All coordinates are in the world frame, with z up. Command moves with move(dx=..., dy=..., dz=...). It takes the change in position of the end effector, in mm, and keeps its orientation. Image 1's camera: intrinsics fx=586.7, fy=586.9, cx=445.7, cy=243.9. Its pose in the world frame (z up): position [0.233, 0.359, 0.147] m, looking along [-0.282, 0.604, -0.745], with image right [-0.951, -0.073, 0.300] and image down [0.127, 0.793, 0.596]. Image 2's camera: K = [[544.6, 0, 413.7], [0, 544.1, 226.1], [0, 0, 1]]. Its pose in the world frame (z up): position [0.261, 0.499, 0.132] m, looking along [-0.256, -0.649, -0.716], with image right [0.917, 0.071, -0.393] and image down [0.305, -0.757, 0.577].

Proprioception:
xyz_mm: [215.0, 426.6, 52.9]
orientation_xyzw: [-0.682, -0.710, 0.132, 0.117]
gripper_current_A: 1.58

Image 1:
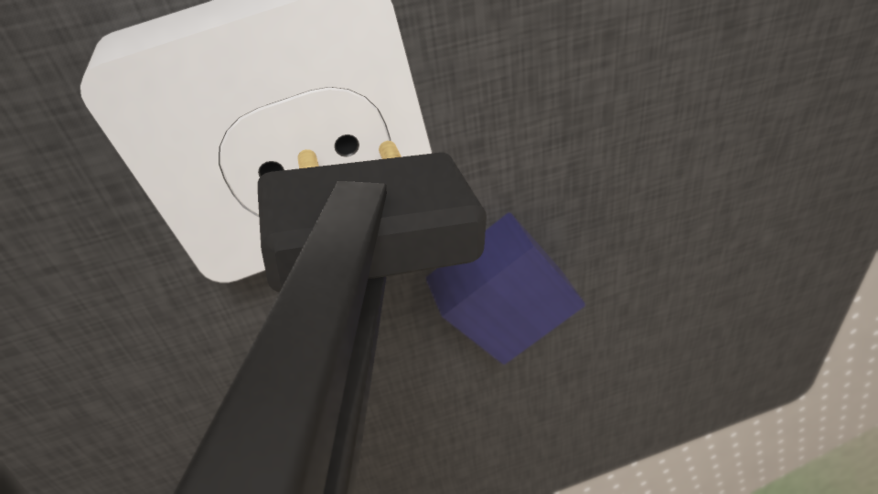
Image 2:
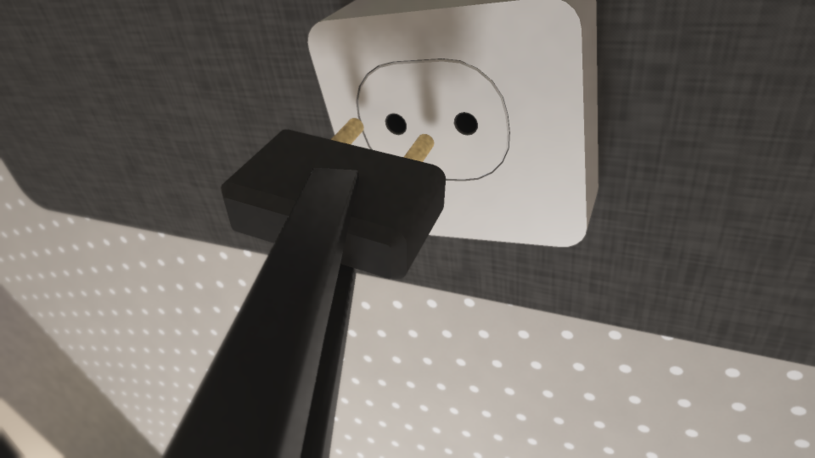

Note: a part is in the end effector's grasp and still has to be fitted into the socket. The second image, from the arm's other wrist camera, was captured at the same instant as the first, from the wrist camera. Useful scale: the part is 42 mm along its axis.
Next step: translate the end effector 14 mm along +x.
move(dx=14.0, dy=0.0, dz=0.0)

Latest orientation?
[-0.682, -0.710, 0.132, 0.117]
